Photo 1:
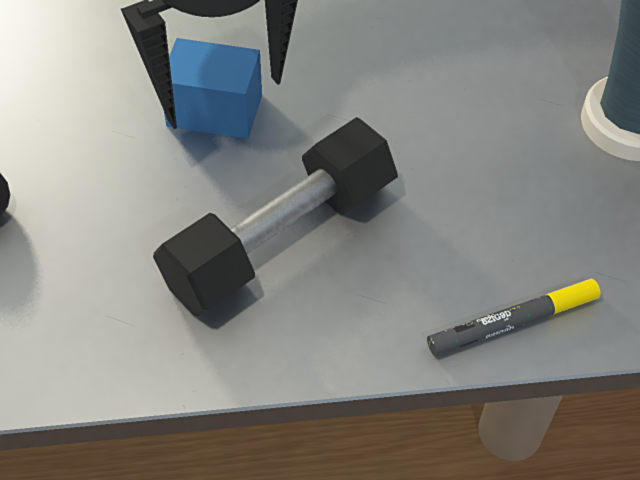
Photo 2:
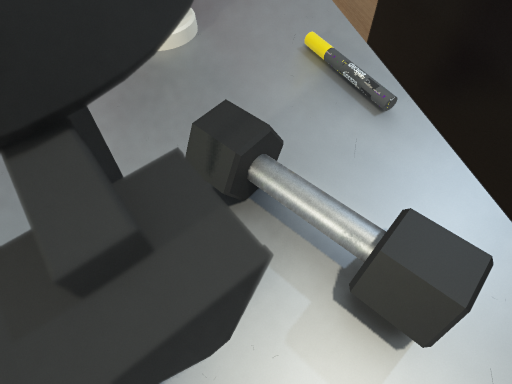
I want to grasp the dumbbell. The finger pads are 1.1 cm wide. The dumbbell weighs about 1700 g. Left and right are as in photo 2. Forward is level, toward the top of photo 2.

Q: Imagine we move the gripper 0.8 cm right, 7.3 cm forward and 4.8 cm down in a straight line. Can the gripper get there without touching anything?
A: Yes
